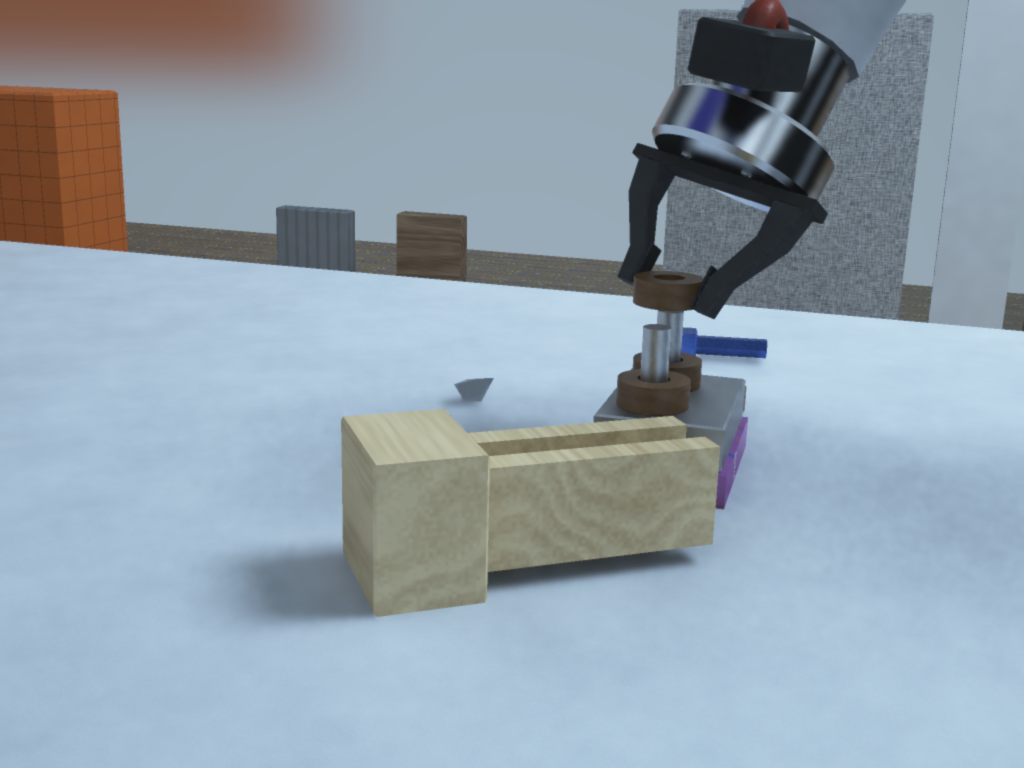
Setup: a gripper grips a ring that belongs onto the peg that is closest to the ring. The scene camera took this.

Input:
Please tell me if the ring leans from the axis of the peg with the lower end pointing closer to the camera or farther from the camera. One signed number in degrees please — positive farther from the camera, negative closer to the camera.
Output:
0
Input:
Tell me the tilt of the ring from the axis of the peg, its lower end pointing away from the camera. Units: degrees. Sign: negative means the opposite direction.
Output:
0
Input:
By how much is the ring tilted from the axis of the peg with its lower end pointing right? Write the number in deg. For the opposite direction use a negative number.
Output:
0
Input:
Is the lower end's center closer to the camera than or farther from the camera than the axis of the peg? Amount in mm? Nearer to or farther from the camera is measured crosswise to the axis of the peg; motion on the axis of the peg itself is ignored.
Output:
Unclear from this view: somewhere between 7 mm closer and 3 mm farther. A closer look or another angle would help.
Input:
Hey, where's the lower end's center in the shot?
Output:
[667, 303]
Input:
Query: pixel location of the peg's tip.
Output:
[670, 310]
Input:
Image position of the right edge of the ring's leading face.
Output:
[702, 305]
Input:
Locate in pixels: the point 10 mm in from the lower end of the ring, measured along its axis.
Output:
[668, 282]
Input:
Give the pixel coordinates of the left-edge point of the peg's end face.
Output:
[657, 309]
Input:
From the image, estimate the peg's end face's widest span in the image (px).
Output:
26 px
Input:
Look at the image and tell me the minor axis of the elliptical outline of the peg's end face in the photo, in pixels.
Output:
5 px
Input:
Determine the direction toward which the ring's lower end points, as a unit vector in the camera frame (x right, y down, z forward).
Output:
[-0.03, 0.96, 0.28]
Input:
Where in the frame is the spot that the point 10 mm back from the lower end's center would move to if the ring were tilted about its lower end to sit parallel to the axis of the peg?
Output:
[668, 282]
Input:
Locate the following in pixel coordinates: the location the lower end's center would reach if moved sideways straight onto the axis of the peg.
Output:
[671, 303]
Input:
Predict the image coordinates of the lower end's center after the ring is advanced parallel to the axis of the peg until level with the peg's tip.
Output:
[667, 311]
